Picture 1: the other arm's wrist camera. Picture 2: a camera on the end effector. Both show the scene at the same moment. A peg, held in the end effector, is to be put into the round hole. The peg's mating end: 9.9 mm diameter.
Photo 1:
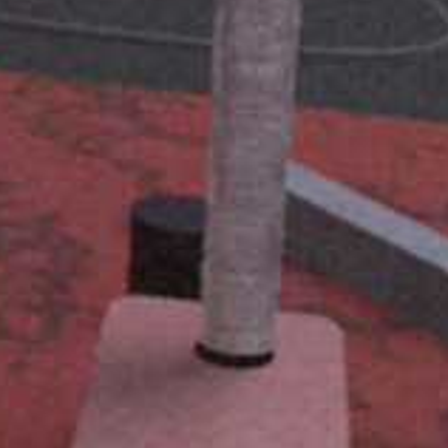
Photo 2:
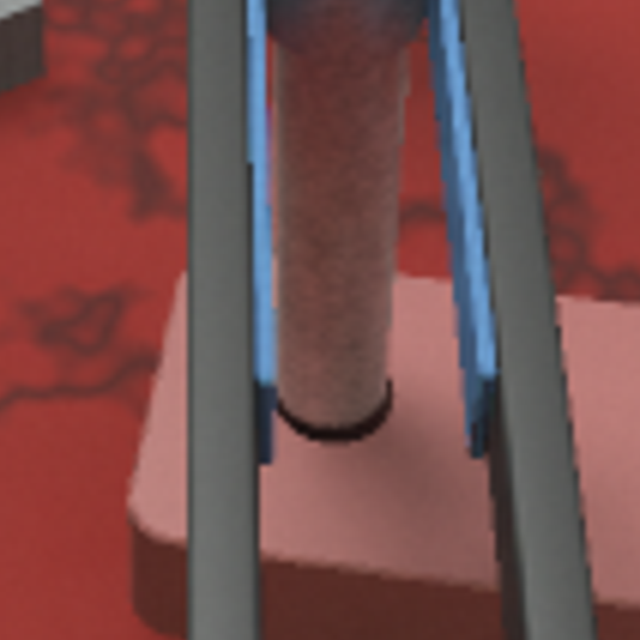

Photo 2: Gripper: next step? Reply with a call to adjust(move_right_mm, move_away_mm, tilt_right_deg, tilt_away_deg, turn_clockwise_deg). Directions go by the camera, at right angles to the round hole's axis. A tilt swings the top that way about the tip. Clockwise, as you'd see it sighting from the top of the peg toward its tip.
adjust(0.3, -0.3, 2, 1, 0)
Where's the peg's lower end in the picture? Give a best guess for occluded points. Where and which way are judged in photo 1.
(237, 340)
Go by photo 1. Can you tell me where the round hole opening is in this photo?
(234, 352)
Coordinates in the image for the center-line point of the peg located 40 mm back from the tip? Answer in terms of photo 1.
(256, 27)
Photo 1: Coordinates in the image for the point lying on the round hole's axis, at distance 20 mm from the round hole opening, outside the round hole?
(245, 206)
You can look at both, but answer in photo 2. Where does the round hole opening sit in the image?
(333, 393)
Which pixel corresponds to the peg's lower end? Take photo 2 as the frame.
(331, 381)
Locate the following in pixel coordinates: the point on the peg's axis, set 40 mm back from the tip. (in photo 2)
(341, 80)
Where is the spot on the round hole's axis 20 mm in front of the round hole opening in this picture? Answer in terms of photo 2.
(347, 256)
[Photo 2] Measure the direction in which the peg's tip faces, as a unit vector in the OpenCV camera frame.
[0.02, 0.74, 0.67]
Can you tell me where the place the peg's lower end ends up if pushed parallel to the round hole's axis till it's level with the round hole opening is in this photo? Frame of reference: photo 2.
(330, 390)
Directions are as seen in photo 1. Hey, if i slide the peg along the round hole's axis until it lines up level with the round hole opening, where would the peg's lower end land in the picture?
(236, 351)
